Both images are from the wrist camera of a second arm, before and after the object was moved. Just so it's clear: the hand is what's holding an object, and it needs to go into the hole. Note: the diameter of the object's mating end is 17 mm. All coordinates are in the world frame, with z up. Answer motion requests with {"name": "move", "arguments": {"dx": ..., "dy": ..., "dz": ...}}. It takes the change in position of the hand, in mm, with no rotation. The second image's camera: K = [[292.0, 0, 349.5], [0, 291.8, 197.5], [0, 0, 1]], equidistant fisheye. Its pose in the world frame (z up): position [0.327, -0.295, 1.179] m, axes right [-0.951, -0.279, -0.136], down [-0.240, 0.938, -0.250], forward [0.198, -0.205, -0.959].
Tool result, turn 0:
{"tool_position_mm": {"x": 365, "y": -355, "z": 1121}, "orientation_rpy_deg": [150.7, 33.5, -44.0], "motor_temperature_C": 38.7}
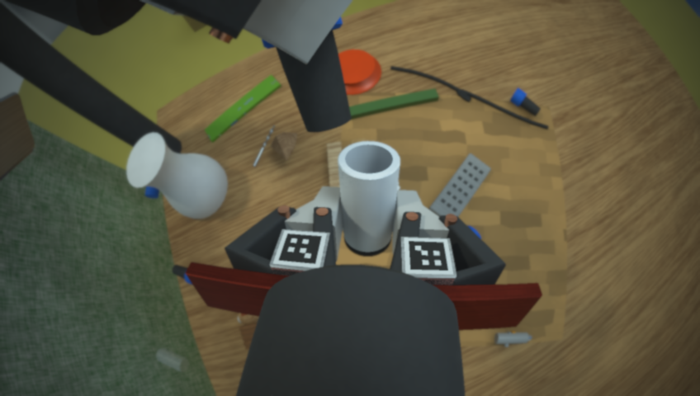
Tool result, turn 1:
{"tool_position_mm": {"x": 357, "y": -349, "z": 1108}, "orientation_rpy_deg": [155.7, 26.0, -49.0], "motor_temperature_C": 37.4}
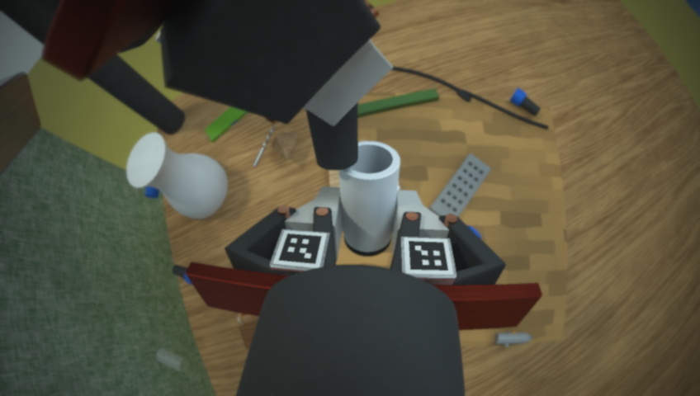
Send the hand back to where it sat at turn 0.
{"name": "move", "arguments": {"dx": 8, "dy": -6, "dz": 13}}

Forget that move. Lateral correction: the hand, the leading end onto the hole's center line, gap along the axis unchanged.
{"name": "move", "arguments": {"dx": -10, "dy": -7, "dz": -3}}
